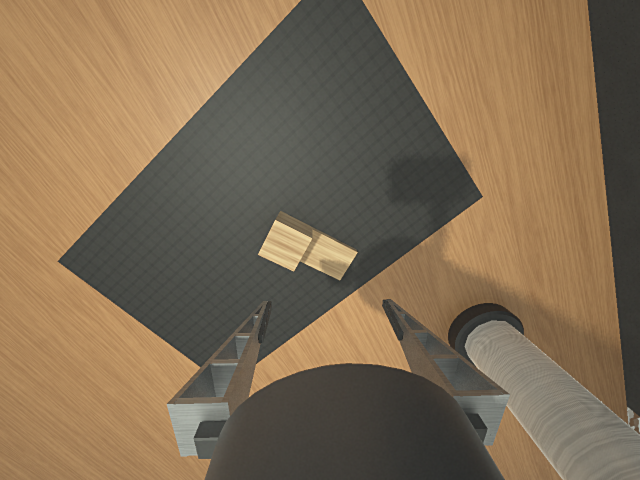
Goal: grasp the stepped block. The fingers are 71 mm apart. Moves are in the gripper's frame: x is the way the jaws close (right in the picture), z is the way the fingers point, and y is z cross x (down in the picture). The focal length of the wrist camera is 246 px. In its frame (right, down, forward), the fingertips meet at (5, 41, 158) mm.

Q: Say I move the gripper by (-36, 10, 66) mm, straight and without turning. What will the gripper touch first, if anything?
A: Nothing
